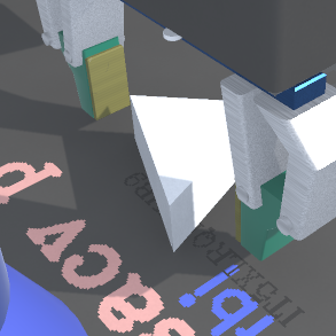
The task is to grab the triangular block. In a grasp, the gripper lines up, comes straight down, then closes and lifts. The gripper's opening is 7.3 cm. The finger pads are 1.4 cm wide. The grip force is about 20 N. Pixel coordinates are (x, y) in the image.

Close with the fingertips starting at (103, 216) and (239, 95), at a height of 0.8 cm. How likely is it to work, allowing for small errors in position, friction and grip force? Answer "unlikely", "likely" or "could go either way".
could go either way
